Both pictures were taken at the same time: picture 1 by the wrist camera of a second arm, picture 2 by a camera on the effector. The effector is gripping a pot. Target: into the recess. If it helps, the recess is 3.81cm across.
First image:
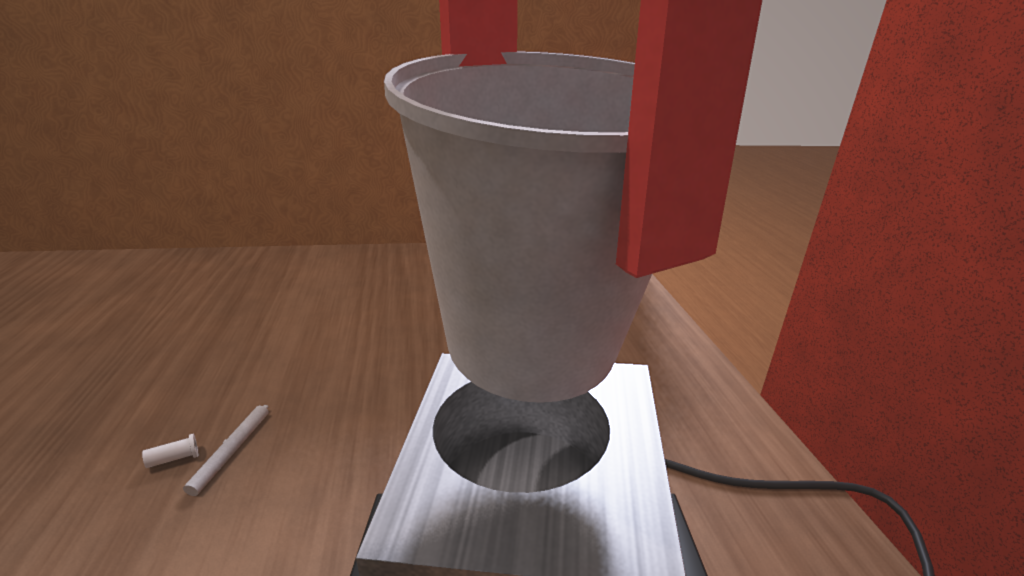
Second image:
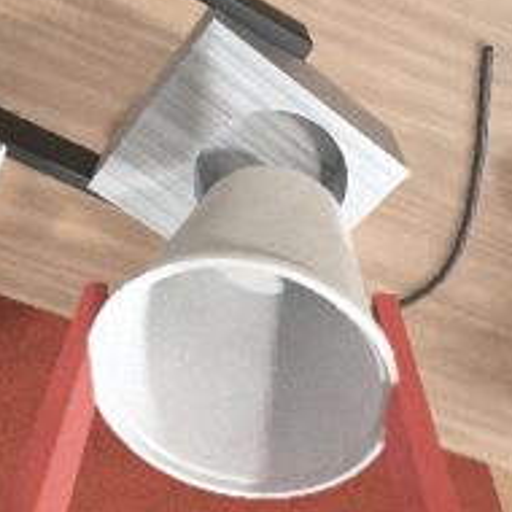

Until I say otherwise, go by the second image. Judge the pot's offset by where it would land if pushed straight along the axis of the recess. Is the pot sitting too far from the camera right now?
Yes
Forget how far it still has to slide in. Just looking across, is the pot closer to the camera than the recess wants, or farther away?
farther away
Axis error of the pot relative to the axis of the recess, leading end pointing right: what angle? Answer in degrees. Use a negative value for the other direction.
7
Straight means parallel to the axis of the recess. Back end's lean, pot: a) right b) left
b
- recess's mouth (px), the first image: (521,422)
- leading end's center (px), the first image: (531,341)
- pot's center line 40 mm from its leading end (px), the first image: (550,146)
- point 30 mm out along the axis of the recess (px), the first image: (520,300)
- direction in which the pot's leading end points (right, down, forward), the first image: [-0.06, 0.84, 0.55]
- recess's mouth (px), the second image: (269,183)
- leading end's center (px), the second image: (270,233)
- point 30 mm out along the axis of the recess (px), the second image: (272,248)
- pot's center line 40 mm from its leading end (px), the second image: (244,351)
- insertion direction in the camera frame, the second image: [0.07, -0.50, 0.86]
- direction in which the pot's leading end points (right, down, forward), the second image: [0.20, -0.50, 0.85]
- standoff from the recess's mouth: 19.9 mm
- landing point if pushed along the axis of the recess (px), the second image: (268,192)
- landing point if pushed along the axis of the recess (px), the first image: (531,419)
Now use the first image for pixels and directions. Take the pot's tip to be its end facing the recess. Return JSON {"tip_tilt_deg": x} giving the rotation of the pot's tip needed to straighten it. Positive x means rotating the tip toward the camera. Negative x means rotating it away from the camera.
{"tip_tilt_deg": 6}
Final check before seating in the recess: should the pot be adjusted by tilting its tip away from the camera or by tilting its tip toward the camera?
It should be adjusted by tilting its tip 6° toward the camera.
